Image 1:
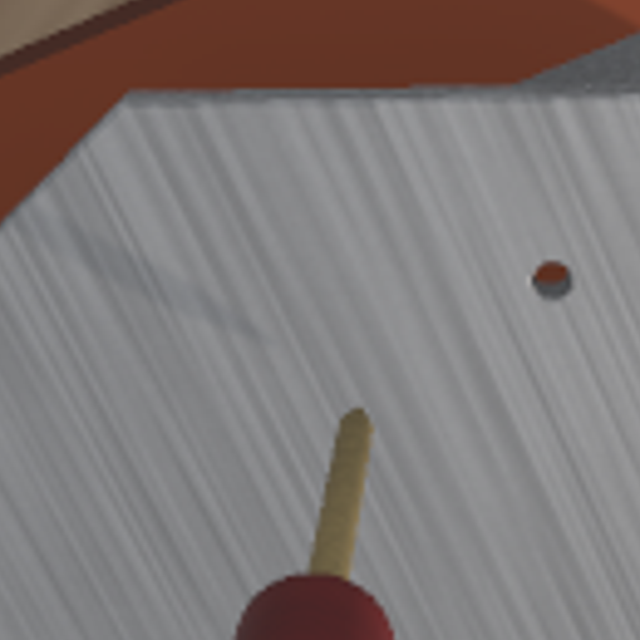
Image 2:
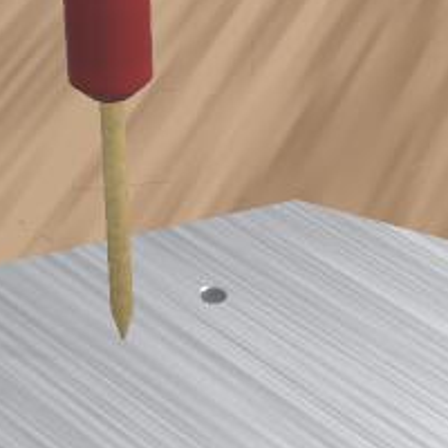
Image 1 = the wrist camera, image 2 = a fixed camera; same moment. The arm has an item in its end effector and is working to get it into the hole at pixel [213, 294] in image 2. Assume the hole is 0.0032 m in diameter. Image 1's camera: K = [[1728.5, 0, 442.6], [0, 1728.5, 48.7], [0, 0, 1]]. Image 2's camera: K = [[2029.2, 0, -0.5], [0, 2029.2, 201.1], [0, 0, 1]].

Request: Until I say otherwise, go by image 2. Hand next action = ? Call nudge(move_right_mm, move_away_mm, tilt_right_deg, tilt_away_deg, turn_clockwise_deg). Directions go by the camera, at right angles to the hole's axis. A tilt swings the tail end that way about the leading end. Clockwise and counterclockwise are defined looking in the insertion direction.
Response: nudge(10.8, 14.1, 3, -4, 0)
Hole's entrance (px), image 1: (551, 281)
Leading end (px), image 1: (359, 407)
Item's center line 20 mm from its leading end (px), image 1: (338, 523)
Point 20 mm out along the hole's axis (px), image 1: (569, 396)
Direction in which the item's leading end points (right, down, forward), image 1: [0.02, -0.19, 0.98]
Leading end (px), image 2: (123, 338)
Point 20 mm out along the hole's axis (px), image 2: (219, 164)
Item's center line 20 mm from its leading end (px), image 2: (116, 197)
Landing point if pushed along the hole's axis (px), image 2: (123, 364)
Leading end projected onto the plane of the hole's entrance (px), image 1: (361, 384)
